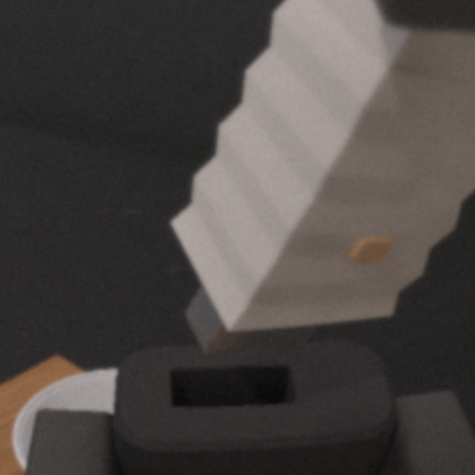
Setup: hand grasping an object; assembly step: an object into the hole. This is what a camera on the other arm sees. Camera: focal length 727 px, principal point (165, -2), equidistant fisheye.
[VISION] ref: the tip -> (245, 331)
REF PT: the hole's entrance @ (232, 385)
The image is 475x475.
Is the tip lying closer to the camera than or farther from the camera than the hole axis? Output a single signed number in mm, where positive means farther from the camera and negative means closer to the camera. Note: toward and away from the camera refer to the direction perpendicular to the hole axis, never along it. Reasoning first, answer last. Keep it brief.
Tip at (245, 331), hole at (232, 385)
Gap along the axis ≈ 12.6 mm
Pushed straight in, it lands at (239, 405)
Its miss has a component of 18.8 px closer to the camera
Scale that way ≈ 5.59 px/mm
Offset = 18.8 / 5.59 = 3.4 mm
So: -3.4

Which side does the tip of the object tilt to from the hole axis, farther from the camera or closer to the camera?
farther

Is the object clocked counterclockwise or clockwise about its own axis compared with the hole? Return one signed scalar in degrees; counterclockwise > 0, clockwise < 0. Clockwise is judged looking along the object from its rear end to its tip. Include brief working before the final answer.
Across its tip, its midline runs from (235, 314) to (255, 349)
Matched to the hole, that would run from (243, 315) to (247, 348)
So it's rolled about 22° counterclockwise
So: +22
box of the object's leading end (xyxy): [186, 311, 301, 353]
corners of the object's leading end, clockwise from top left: (186, 316), (281, 311), (301, 344), (204, 353)
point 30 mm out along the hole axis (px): (245, 186)
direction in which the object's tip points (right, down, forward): [-0.36, 0.87, 0.32]
